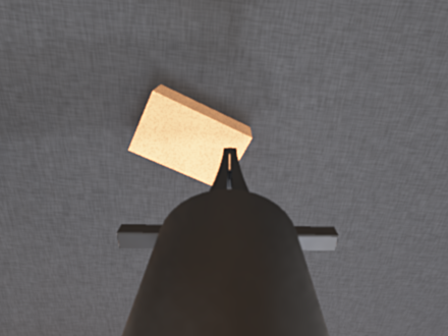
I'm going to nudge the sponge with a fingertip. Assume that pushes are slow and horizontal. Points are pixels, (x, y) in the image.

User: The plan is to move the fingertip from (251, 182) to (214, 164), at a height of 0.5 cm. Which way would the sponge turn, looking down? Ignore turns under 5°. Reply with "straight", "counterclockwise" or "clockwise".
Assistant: clockwise
